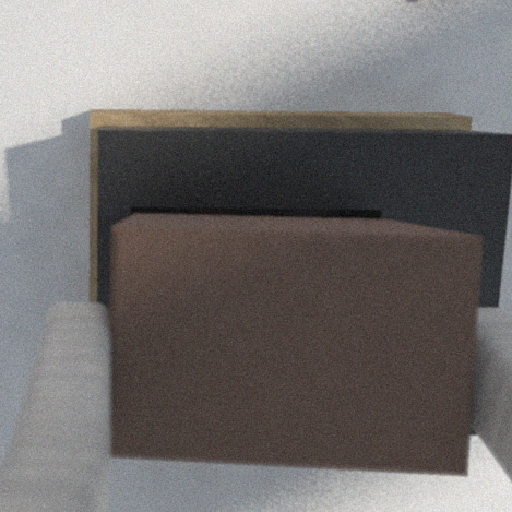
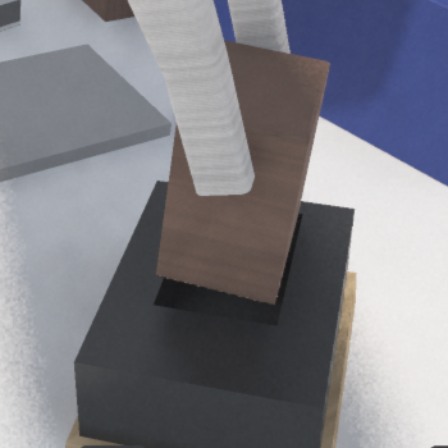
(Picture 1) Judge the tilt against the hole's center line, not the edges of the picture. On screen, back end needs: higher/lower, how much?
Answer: Lower, 6°
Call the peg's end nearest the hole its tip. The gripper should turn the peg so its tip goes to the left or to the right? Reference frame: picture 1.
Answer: So the tip goes to the left.
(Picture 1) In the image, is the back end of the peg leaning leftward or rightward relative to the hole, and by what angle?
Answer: Leftward, 4°
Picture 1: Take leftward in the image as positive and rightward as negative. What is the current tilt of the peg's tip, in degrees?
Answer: -4°
